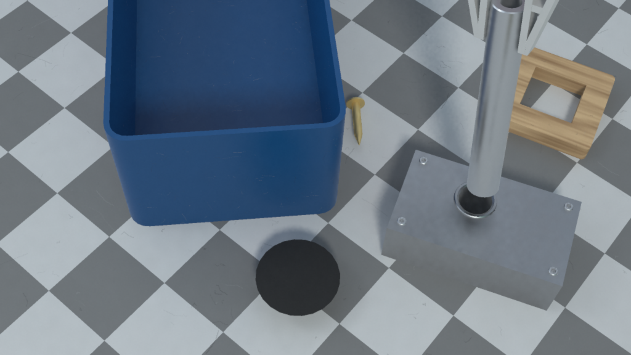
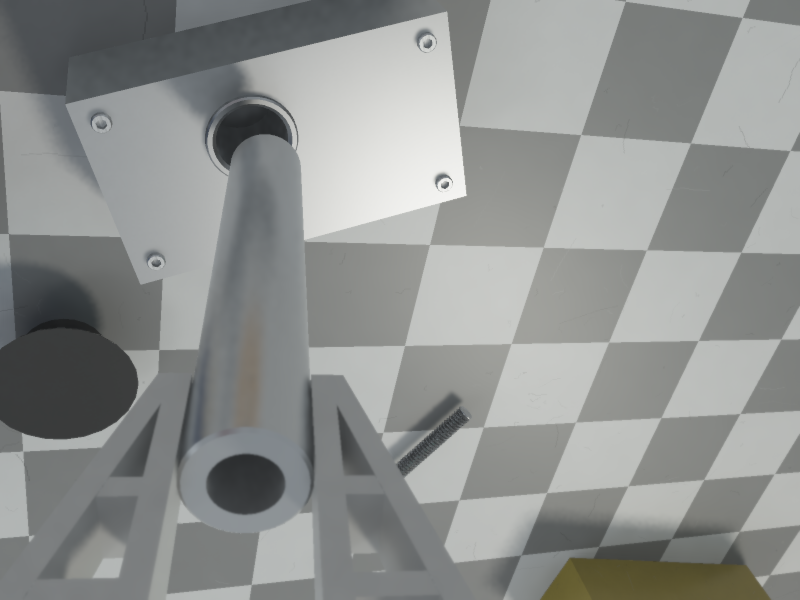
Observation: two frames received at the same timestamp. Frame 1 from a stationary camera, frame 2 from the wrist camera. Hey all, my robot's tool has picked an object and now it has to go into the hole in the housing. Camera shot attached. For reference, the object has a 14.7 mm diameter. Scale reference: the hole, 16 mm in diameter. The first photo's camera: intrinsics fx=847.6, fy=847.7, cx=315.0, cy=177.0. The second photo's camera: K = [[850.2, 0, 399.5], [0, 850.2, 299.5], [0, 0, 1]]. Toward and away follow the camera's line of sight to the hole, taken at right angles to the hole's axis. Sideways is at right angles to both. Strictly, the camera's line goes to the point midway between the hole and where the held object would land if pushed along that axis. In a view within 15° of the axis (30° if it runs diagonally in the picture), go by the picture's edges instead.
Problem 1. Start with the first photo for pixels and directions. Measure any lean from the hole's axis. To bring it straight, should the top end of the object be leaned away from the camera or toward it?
Lean it 9 degrees toward the camera.
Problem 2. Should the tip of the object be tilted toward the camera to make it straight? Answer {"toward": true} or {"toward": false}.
{"toward": false}
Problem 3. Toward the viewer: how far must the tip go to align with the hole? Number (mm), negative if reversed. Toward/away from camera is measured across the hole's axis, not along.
-0.3
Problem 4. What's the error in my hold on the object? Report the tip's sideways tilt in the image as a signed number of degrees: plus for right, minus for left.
8°
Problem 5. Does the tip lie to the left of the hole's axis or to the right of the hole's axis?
right
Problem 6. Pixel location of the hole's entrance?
(475, 198)
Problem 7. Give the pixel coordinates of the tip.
(482, 185)
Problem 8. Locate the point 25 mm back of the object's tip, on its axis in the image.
(488, 146)
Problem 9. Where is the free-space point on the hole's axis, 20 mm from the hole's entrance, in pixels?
(484, 176)
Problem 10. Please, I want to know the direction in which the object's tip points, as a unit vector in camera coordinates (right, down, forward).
[0.04, 0.69, 0.72]
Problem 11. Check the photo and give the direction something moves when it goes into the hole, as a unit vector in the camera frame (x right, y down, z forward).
[-0.03, 0.54, 0.84]
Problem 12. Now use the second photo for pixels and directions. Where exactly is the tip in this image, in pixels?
(265, 168)
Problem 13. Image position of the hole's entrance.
(252, 141)
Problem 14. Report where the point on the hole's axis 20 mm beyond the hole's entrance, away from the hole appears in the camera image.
(266, 183)
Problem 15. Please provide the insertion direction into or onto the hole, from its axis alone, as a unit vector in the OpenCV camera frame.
[-0.27, -0.58, 0.77]
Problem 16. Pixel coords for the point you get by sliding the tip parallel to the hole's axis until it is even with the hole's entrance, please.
(257, 141)
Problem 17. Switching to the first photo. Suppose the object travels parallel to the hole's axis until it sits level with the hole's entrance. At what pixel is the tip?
(477, 200)
